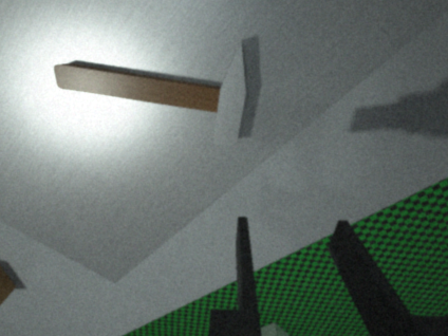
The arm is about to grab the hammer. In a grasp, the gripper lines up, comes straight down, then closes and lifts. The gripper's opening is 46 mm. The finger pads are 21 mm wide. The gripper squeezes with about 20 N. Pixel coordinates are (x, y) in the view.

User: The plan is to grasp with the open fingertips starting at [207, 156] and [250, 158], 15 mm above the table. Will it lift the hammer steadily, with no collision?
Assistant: No
